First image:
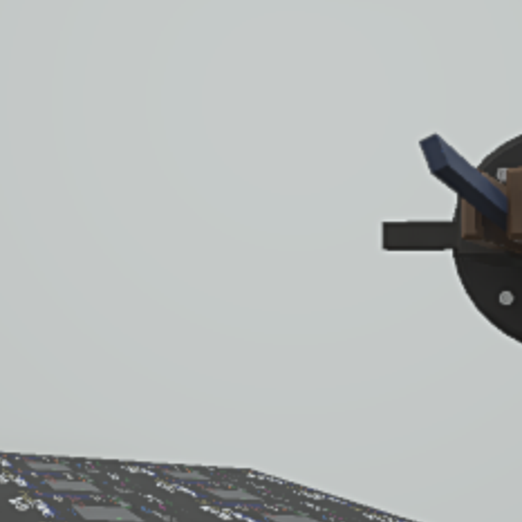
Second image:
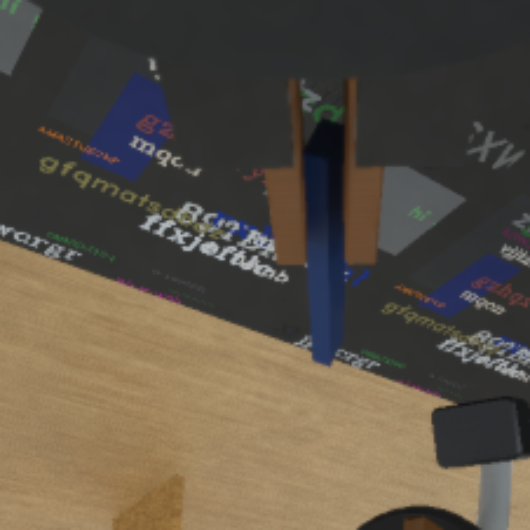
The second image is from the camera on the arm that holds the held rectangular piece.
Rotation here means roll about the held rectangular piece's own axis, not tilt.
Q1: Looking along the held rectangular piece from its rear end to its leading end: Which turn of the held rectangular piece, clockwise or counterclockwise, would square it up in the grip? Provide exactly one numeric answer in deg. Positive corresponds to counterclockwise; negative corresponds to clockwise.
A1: +23

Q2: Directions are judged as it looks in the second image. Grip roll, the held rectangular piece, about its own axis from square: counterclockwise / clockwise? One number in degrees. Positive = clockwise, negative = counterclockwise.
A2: +23

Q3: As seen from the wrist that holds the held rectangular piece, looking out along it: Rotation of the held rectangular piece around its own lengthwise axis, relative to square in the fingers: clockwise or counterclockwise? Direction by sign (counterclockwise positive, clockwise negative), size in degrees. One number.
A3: -23

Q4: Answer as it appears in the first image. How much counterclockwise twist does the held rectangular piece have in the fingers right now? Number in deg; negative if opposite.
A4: +23
